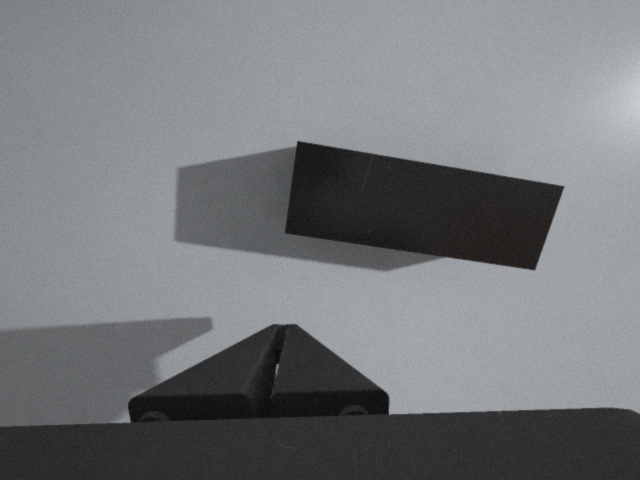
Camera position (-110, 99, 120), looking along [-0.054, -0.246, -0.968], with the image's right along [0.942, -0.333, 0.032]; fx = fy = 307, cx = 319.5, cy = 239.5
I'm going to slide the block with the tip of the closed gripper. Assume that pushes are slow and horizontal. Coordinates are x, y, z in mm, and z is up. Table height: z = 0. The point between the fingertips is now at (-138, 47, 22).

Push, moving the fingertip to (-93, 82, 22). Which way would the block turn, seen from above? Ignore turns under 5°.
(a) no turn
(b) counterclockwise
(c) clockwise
c
